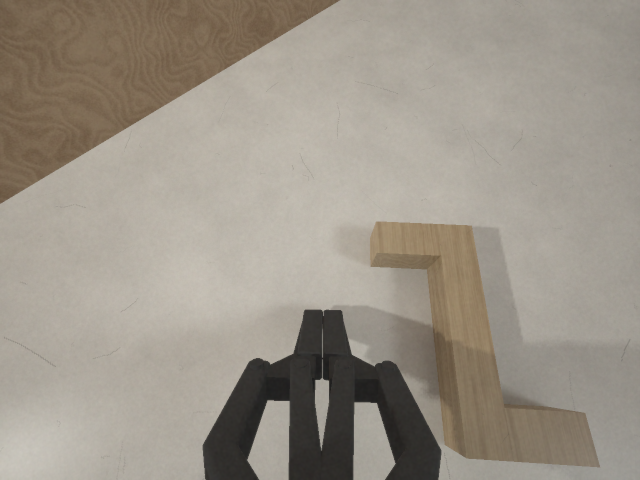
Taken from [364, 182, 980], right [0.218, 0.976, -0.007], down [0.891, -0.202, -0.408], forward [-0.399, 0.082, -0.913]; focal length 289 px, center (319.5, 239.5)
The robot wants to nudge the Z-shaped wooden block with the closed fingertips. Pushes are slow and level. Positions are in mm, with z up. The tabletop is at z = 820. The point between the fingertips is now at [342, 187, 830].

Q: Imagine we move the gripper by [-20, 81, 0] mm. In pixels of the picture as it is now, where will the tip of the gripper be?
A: [457, 252]

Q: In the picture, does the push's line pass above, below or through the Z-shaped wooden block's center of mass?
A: Above it

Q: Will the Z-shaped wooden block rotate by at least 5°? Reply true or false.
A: true

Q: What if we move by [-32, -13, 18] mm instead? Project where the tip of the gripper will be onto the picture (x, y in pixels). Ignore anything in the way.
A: [282, 255]
